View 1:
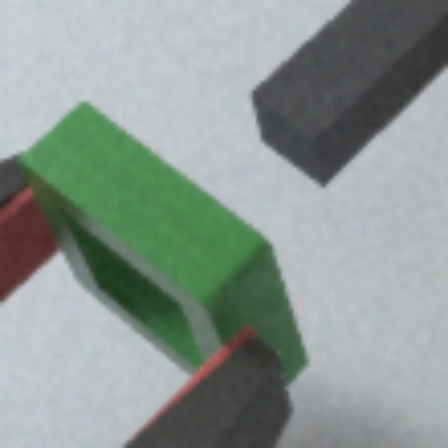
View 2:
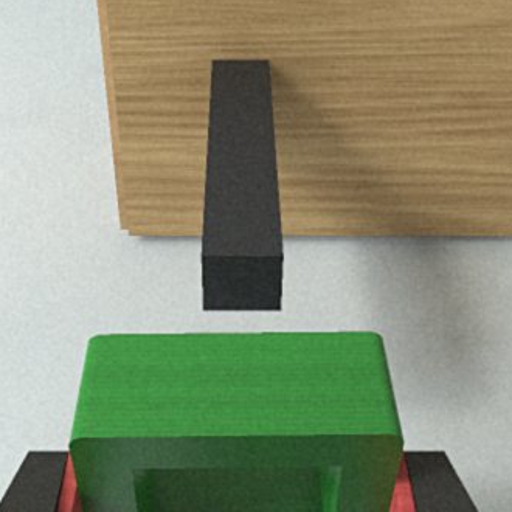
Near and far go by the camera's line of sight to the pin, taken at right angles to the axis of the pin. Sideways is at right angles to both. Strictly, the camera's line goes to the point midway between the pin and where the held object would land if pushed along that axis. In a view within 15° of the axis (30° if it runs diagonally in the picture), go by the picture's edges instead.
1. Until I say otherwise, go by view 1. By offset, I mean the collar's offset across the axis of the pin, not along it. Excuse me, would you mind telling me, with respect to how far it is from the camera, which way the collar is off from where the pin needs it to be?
Too far from the camera
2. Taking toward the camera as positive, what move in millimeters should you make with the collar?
3.7 mm
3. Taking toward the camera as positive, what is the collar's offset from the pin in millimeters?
-3.7 mm
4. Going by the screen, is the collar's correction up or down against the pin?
The correction is up on the screen.
